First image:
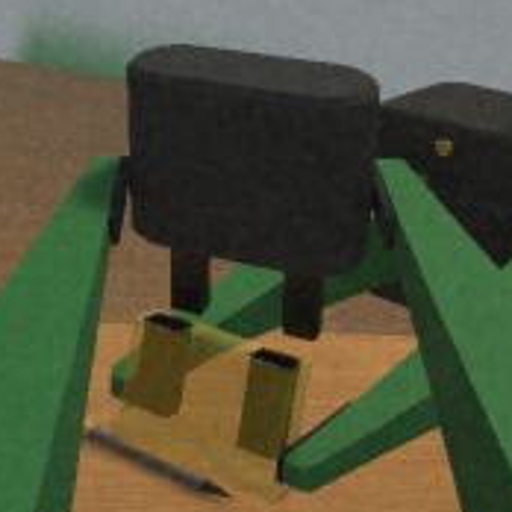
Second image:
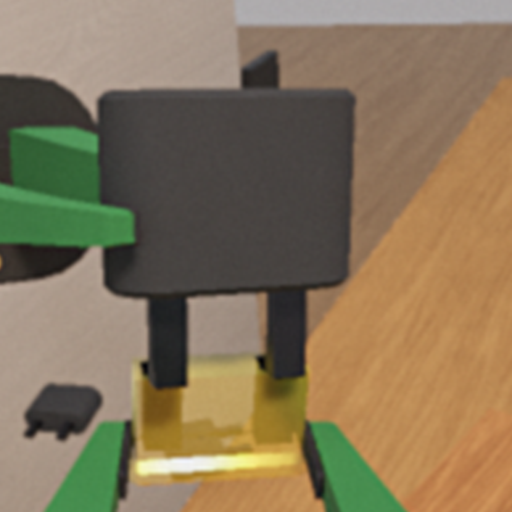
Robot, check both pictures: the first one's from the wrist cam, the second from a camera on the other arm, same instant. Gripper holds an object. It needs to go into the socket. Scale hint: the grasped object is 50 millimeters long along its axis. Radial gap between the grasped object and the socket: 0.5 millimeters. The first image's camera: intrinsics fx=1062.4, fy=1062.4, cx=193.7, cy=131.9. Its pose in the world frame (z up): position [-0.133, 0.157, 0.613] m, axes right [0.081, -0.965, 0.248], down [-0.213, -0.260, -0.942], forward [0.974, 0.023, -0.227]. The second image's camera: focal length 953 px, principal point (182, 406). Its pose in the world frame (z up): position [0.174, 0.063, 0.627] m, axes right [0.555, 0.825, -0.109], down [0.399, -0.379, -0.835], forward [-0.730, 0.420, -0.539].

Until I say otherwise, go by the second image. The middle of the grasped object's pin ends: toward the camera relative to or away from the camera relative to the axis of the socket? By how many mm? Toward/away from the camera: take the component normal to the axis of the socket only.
8 mm toward

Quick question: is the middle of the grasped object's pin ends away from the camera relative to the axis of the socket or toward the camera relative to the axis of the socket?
Toward

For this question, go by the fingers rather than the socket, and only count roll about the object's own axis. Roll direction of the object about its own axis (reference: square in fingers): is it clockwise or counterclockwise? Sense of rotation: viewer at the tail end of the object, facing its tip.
Clockwise

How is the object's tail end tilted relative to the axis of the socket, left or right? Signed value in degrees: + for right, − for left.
-2.9

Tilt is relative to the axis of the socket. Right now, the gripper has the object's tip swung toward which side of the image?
Right

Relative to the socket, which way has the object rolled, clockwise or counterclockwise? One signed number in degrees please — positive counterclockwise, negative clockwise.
8.4

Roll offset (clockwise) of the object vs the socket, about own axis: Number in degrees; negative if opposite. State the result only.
-8.4

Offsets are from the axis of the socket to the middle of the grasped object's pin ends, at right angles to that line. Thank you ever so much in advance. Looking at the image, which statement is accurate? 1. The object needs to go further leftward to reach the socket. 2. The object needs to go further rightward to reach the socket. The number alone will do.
1

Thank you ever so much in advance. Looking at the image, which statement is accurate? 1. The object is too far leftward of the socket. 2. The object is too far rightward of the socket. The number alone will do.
2

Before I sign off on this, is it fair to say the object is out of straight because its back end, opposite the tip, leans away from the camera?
Yes

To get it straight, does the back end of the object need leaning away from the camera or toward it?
Toward the camera
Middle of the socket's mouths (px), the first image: (220, 339)
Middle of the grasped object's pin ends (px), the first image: (244, 321)
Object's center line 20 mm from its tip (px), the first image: (246, 225)
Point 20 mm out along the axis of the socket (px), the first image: (237, 231)
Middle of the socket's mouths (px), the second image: (220, 365)
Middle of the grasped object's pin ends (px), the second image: (228, 381)
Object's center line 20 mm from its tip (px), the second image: (228, 270)
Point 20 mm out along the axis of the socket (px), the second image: (225, 266)
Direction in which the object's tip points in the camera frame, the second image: [0.01, 0.96, 0.28]
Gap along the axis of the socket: 1 mm
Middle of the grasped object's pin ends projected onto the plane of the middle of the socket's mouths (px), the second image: (227, 388)
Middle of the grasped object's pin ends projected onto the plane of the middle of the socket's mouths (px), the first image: (243, 328)

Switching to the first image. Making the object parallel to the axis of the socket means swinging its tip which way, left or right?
Left
